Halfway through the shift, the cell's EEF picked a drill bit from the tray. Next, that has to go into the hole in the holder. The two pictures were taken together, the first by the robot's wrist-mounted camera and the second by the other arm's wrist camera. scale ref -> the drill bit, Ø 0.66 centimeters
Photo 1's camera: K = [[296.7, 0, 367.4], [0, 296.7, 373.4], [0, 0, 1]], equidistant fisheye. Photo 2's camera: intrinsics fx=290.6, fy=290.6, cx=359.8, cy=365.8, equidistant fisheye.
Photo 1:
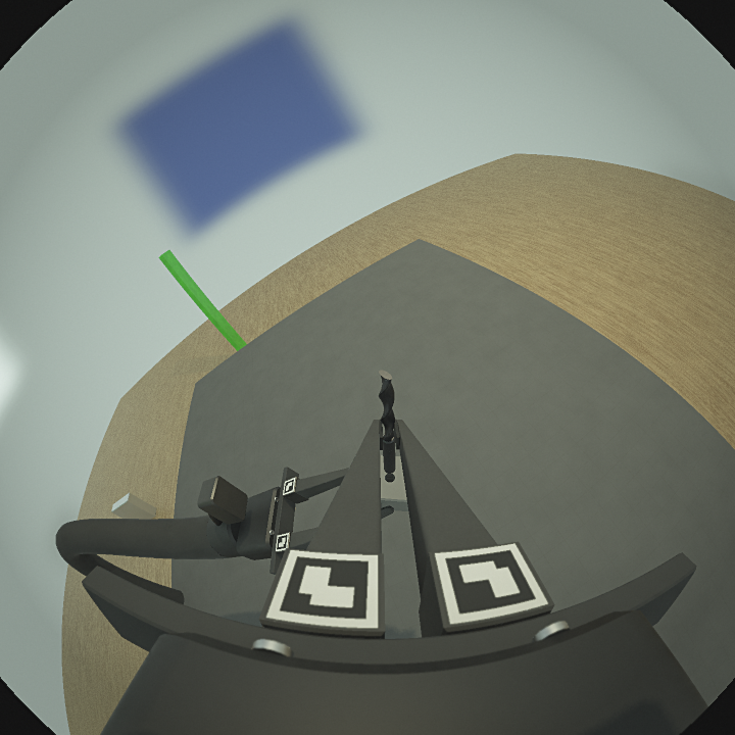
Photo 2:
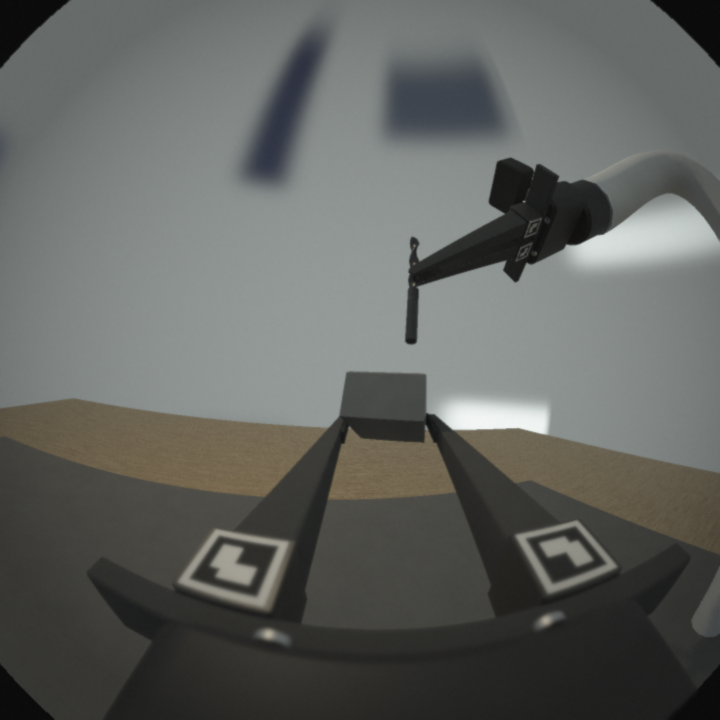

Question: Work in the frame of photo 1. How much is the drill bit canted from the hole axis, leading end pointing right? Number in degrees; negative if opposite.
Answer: 3
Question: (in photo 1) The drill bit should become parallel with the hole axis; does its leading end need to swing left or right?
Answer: left
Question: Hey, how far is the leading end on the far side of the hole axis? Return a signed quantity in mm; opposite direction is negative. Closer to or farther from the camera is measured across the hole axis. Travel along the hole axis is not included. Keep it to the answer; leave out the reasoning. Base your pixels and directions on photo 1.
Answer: -7.2
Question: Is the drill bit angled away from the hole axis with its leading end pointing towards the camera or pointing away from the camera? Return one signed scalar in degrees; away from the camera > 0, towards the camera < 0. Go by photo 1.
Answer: 0
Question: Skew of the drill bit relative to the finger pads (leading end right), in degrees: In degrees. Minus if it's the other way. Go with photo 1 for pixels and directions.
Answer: 3
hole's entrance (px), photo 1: (389, 477)
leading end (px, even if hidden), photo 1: (389, 469)
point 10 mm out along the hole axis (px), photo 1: (390, 471)
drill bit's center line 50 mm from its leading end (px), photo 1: (387, 419)
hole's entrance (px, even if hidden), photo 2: (393, 391)
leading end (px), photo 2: (410, 342)
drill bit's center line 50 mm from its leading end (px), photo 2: (414, 270)
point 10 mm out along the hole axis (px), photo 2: (395, 372)
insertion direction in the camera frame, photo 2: [-0.13, 0.90, -0.42]
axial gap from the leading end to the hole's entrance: 27.6 mm
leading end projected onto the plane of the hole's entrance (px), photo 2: (407, 391)
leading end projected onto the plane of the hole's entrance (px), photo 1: (387, 487)
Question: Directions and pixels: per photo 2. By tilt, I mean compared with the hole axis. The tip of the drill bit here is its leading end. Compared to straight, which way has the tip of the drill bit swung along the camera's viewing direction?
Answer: Away from the camera
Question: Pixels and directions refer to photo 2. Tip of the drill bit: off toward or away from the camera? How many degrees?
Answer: Away, 3°
